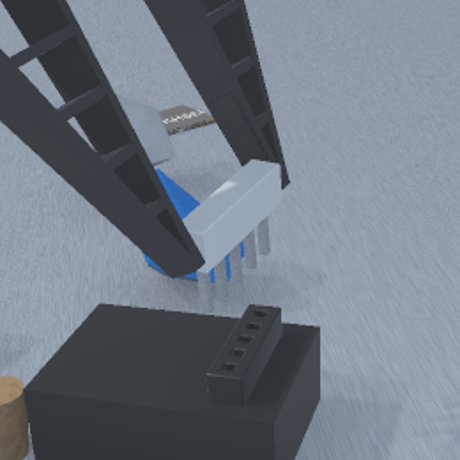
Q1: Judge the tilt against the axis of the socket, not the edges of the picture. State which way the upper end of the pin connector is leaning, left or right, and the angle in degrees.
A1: Left, 3 degrees
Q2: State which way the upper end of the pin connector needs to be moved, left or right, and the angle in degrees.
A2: Right, 3 degrees
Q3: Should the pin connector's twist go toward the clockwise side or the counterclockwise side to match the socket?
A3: counterclockwise
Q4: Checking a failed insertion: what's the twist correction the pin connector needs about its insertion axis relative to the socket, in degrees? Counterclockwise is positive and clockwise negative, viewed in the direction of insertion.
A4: 14°
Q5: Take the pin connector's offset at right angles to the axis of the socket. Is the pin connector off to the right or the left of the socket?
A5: It's off to the left.
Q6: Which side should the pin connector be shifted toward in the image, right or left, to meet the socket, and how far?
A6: Right, 1.5 mm
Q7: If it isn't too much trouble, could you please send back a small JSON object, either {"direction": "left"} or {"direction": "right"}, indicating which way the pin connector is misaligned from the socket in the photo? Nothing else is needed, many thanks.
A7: {"direction": "left"}
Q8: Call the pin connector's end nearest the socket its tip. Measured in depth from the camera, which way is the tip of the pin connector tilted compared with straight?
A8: Away from the camera
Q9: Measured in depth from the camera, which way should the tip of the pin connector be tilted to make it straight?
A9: Toward the camera
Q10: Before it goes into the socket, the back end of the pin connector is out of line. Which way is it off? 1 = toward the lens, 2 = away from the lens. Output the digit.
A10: 1
